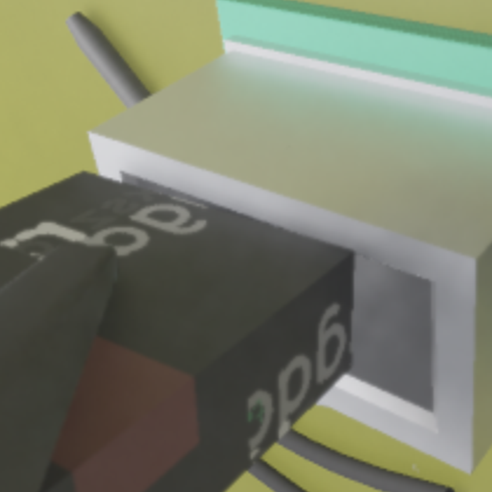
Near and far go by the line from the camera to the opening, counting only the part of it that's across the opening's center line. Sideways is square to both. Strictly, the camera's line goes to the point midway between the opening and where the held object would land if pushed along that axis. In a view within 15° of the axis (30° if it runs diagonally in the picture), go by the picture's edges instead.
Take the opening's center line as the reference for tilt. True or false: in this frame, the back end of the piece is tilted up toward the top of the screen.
True
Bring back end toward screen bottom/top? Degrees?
Toward screen bottom, 3°
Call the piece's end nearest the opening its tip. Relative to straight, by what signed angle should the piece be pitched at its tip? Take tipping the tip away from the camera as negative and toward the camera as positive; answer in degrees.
+10°
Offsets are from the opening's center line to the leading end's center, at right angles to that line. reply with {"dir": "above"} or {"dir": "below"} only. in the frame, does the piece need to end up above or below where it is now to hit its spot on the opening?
{"dir": "below"}
